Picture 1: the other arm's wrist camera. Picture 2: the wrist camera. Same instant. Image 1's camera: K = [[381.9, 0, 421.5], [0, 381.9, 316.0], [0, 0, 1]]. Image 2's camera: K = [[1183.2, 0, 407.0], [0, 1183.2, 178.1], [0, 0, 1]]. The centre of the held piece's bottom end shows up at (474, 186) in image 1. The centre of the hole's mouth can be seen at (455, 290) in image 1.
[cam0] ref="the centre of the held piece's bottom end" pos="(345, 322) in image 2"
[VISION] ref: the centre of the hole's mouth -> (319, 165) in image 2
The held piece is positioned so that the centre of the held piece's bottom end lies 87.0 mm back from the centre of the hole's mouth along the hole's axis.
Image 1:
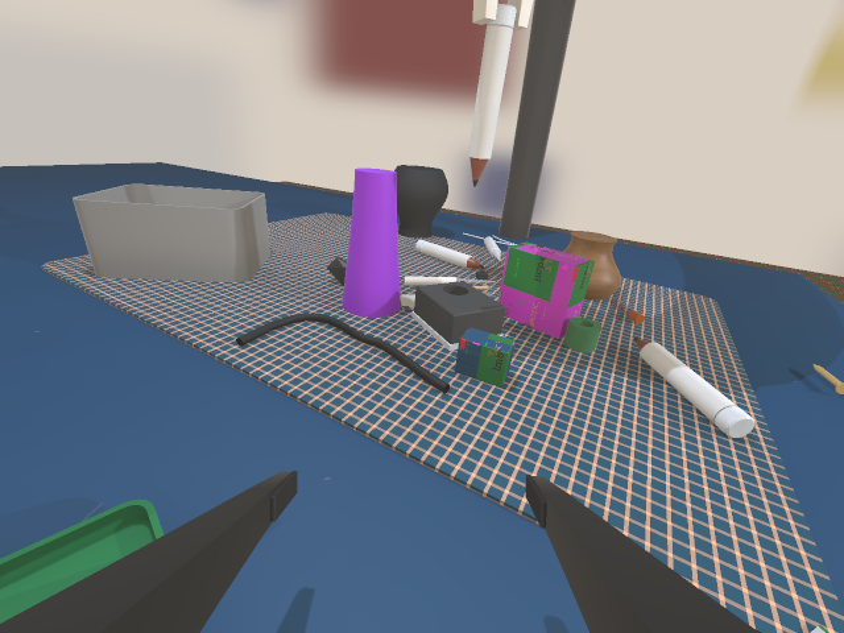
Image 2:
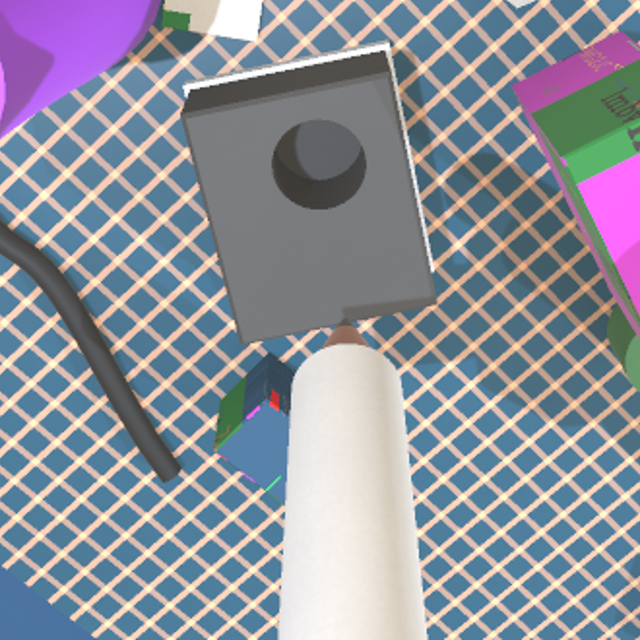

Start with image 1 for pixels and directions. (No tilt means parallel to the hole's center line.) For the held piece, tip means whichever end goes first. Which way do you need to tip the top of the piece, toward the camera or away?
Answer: away
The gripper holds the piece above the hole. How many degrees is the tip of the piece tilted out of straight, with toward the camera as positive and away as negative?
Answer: -5°
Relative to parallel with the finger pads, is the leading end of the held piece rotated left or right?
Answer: right
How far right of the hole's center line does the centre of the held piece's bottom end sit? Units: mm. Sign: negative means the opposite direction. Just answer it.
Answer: 3.8
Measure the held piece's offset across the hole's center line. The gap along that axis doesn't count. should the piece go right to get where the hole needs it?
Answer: no
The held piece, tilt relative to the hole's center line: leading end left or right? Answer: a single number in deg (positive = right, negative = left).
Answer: -1
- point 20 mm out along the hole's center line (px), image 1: (458, 268)
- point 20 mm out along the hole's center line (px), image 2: (320, 191)
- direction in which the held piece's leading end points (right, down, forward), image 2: [-0.06, -0.39, 0.92]
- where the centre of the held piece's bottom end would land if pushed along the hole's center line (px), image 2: (334, 169)
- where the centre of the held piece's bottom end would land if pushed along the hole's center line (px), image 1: (460, 290)
